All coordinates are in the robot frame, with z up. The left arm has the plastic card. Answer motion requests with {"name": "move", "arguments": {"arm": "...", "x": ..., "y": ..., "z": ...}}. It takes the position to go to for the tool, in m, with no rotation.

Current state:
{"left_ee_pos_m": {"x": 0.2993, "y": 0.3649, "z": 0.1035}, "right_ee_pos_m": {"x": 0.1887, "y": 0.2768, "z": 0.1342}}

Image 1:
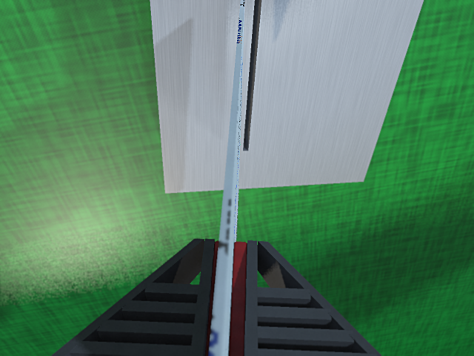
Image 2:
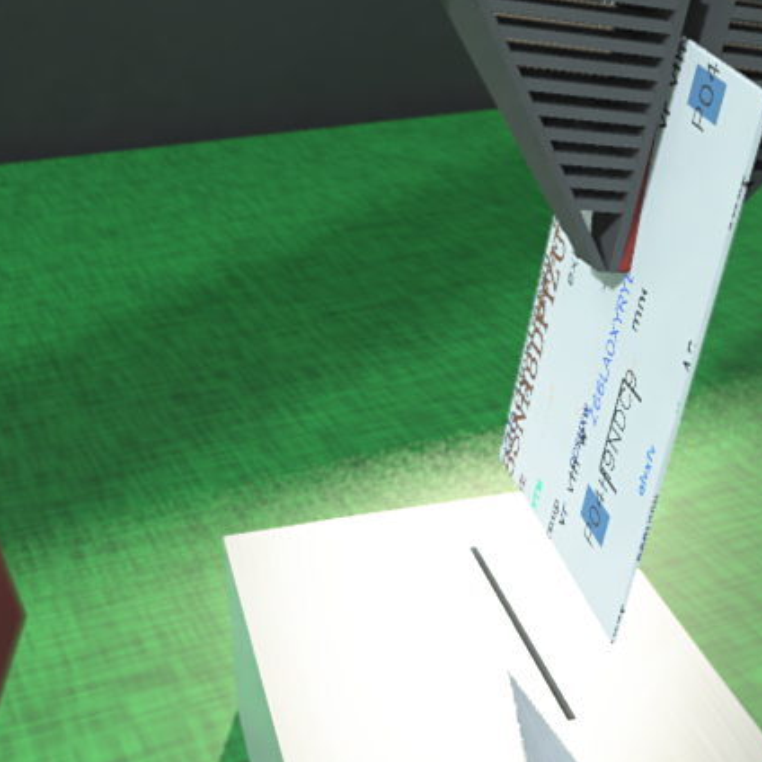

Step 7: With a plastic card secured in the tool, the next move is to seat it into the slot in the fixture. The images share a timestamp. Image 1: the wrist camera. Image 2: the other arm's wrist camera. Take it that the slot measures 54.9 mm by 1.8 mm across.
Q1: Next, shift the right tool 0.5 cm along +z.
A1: {"name": "move", "arguments": {"arm": "right", "x": 0.1887, "y": 0.2768, "z": 0.1392}}
